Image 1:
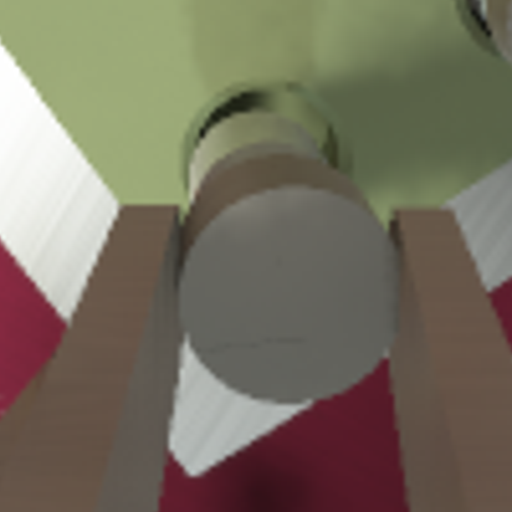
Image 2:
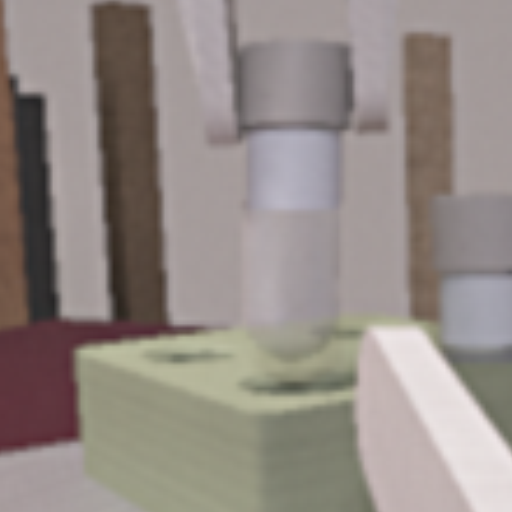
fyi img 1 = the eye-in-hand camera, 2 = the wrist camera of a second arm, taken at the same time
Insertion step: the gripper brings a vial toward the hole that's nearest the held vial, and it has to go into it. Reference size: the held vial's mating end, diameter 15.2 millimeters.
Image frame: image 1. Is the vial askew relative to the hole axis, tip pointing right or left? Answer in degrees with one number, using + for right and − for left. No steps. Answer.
-4
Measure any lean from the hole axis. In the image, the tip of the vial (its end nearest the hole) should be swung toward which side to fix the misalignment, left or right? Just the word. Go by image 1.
right
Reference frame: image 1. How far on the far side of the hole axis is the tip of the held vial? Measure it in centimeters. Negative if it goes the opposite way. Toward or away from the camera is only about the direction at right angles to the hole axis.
-0.08
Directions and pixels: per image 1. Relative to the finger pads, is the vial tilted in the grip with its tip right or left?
Left
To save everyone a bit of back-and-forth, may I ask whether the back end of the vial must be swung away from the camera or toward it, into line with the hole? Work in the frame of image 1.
Away
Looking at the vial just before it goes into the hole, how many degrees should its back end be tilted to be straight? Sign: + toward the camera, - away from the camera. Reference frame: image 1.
-3°
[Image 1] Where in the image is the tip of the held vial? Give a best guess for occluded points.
(253, 164)
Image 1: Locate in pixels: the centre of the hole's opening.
(266, 162)
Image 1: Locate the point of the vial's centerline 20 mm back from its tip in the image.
(265, 206)
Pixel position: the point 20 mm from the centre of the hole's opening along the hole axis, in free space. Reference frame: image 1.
(269, 214)
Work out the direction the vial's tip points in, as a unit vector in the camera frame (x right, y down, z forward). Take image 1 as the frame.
[-0.10, -0.24, 0.96]
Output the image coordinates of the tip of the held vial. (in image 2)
(289, 359)
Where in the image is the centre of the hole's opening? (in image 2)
(300, 381)
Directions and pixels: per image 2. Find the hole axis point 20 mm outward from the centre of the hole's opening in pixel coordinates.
(295, 259)
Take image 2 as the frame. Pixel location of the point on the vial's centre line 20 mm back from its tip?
(292, 237)
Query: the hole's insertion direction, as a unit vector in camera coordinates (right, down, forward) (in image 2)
[0.05, 0.99, 0.14]
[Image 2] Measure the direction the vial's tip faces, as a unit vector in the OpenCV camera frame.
[-0.01, 1.00, 0.09]
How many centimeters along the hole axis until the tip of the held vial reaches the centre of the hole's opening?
0.36 cm
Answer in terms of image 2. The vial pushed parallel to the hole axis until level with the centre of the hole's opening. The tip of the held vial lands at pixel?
(290, 381)
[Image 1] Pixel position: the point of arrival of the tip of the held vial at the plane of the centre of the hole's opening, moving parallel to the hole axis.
(253, 156)
